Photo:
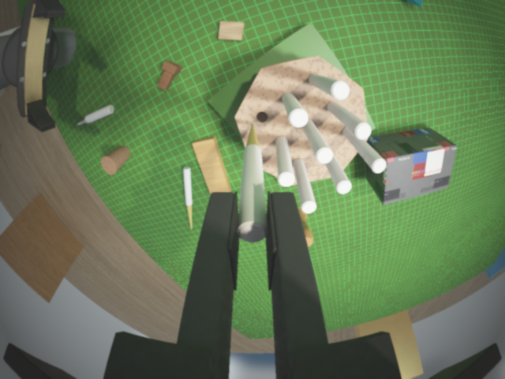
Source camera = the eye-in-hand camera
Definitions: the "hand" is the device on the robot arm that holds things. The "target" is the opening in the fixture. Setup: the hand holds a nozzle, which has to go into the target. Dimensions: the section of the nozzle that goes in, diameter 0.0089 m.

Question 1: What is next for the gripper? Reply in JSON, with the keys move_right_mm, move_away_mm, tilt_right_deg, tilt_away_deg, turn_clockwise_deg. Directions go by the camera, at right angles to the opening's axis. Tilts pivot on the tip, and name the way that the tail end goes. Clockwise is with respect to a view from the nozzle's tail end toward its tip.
{"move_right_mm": 6.4, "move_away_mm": -7.0, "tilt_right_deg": -4, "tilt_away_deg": 1, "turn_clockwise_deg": 0}
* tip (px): (252, 124)
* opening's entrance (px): (262, 117)
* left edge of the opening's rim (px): (256, 116)
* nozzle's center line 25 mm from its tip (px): (252, 134)
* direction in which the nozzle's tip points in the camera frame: [0.00, -0.56, 0.83]
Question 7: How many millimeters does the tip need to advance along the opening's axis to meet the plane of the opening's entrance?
Unclear from nearly end-on: probably 0 to 18 mm. A look from the side would settle it.
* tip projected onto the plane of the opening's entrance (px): (252, 123)
